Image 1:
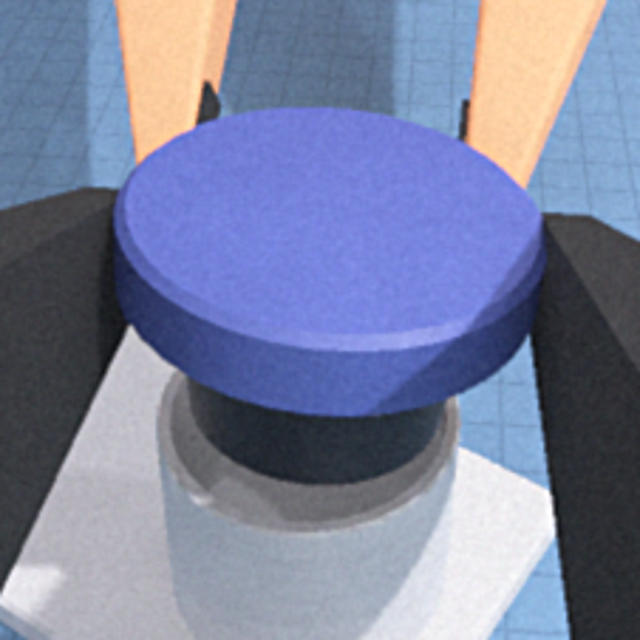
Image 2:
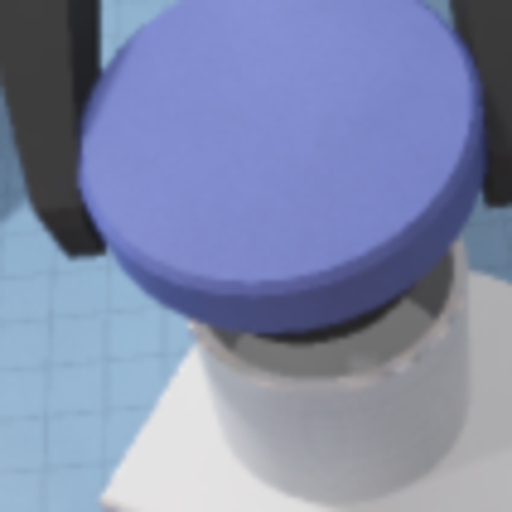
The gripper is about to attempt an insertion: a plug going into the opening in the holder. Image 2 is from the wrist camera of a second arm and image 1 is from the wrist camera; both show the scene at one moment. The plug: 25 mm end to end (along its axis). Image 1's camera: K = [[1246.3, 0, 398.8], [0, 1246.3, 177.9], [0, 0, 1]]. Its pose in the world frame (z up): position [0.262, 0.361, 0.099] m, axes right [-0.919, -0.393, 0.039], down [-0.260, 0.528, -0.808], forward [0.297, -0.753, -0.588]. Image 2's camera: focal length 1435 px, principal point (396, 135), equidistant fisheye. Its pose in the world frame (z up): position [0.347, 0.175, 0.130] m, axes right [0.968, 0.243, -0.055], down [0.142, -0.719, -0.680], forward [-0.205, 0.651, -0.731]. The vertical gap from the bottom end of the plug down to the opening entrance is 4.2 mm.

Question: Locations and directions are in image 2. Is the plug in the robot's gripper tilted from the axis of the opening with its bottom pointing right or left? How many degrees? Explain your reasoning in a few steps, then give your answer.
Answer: Bottom at (311, 241)
20 mm back along its center line: (281, 139)
If it were straight, that would be at (292, 124)
The difference has a component of 13.5 px left
At about 9.33 px/mm, that's 13.5 / 9.33 = 1.4 mm
Its back end leans asin(1.4 / 20) = 4° that way, so its bottom points right
Answer: Right, 4°

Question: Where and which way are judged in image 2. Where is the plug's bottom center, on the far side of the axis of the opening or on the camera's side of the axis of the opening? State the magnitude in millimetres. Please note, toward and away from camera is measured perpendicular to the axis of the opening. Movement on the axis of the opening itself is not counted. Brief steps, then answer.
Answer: Image 2: bottom at (311, 241), opening at (323, 270)
Image 1: bottom at (316, 393), opening at (309, 410)
Let g be the gap along the axis, d the offset away from image 2's camera, and s the offset to the right in image 2
s ≈ -0.9 mm
In image 2 it looks 3.6 mm out along the axis: 0.62 g + 0.79 d = 3.6
In image 1 it looks 1.8 mm out along the axis: 0.69 g - 0.73 d + 0.05 s = 1.8
Solving: g = 4.1 mm, d = 1.3 mm
Answer: Far side, 1.3 mm

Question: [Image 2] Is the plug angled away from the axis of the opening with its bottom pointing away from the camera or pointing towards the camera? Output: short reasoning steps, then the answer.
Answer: If it were straight, the plug would be seen about 39° from end-on
It's seen about 34° from end-on
Its back end leans 39 - 34 = 5° towards the camera, so its bottom points away from the camera
Answer: Away

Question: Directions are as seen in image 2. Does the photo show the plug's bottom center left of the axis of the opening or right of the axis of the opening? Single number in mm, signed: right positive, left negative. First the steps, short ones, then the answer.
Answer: Bottom at (311, 241), opening at (323, 270)
Gap along the axis ≈ 4.2 mm
Pushed straight in, it lands at (314, 262)
Its miss has a component of 7.5 px left
Scale that way ≈ 8.34 px/mm
Offset = 7.5 / 8.34 = 0.9 mm
Answer: -0.9
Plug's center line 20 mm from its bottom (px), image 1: (331, 244)
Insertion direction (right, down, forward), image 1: [-0.04, 0.81, 0.59]
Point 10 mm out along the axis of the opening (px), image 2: (315, 217)
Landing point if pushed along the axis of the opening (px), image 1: (316, 419)

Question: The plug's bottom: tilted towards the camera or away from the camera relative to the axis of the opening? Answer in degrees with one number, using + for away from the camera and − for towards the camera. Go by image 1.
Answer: -5

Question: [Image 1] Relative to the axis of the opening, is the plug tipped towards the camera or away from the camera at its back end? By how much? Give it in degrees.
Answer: Away, 5°
